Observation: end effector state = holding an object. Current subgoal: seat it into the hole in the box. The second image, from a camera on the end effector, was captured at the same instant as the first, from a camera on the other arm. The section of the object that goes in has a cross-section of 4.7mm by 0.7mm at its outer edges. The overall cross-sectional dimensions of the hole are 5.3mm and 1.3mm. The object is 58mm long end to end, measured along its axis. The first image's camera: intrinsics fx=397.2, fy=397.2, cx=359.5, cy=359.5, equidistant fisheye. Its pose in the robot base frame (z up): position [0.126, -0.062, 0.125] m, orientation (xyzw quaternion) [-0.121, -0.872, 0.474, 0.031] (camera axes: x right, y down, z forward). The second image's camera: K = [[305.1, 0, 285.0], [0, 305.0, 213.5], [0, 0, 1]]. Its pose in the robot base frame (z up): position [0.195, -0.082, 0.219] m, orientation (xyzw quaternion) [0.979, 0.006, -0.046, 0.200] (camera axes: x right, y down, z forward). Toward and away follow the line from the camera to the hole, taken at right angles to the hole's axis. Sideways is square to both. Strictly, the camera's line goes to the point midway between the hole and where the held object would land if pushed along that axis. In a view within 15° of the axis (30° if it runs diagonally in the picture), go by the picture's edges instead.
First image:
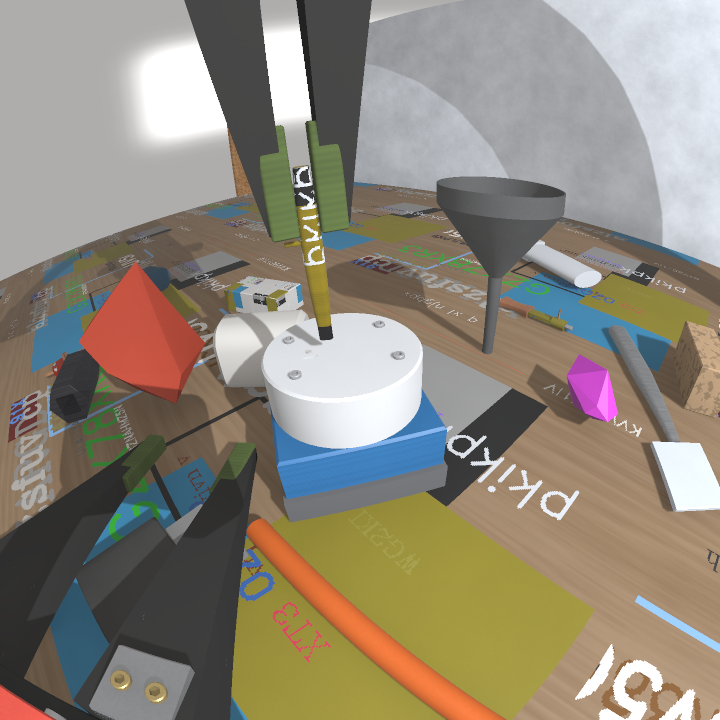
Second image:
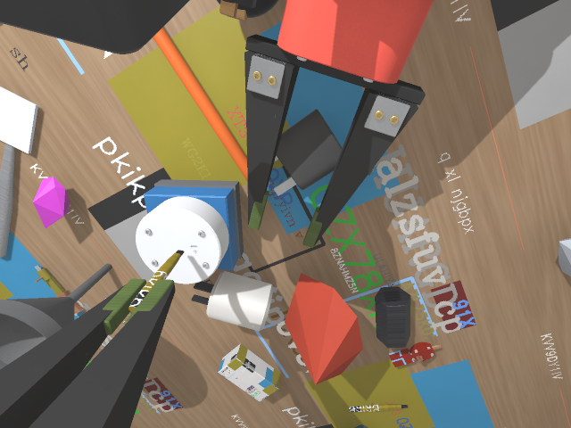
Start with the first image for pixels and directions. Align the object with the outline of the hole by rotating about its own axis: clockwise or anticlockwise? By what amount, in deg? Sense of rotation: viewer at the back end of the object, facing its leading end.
Can't tell exactly from this view: probably between 1° clockwise and 31° anticlockwise. A closer look or another angle would help.

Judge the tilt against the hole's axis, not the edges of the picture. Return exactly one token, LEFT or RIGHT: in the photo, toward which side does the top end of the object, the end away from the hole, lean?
LEFT

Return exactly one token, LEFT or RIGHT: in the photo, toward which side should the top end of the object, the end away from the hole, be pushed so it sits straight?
RIGHT

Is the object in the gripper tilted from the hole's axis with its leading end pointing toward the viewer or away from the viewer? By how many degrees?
3° away

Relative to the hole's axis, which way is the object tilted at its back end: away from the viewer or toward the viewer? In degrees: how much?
3° toward

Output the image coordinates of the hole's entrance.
(310, 357)

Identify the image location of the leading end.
(326, 339)

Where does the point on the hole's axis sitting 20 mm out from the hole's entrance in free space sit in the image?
(302, 304)

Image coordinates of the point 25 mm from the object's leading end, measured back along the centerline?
(316, 272)

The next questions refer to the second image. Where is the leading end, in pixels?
(180, 250)

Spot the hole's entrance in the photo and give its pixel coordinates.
(194, 246)

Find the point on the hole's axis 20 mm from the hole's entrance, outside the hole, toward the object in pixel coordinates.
(181, 263)

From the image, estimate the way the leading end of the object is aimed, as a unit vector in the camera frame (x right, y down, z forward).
[0.05, -0.35, 0.94]

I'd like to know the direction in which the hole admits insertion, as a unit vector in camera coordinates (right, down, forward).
[0.09, -0.39, 0.92]

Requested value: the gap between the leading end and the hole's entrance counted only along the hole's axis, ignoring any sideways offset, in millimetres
5.6

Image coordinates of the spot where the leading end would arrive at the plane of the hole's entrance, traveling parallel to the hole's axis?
(184, 246)

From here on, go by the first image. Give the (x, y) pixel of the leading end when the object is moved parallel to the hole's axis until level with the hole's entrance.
(328, 353)
